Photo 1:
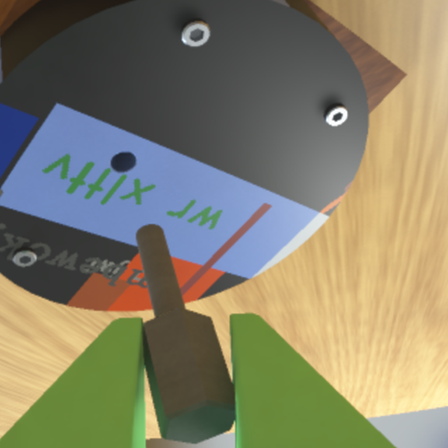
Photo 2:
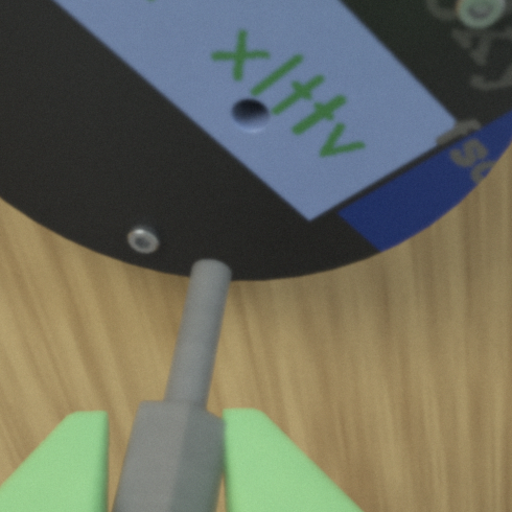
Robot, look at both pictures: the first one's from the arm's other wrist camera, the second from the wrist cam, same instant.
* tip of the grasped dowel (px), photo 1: (149, 234)
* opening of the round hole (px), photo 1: (123, 162)
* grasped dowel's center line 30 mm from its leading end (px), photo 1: (191, 392)
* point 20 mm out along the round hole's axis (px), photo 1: (146, 239)
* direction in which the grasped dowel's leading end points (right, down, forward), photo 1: [-0.23, -0.65, 0.73]
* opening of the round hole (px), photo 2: (250, 115)
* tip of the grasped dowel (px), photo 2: (211, 272)
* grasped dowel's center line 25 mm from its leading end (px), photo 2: (171, 470)
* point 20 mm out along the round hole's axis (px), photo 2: (221, 219)
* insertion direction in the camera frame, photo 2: [0.23, -0.72, 0.65]
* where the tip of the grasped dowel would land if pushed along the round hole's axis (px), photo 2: (246, 146)
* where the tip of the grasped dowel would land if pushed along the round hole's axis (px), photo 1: (121, 141)
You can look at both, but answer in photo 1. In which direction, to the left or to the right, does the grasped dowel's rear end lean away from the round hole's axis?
left
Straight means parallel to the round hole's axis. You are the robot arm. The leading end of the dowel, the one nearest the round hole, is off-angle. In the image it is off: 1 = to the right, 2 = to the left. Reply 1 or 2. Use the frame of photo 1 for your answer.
1
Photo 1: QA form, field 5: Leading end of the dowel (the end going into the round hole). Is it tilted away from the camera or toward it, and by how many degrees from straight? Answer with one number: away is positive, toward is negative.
6°
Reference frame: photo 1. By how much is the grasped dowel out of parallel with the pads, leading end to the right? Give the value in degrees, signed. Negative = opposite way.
-12
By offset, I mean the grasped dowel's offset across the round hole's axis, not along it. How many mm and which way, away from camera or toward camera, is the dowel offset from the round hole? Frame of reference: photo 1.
5.2 mm toward the camera.
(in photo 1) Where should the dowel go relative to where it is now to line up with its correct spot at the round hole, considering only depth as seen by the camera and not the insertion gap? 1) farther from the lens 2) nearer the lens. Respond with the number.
1
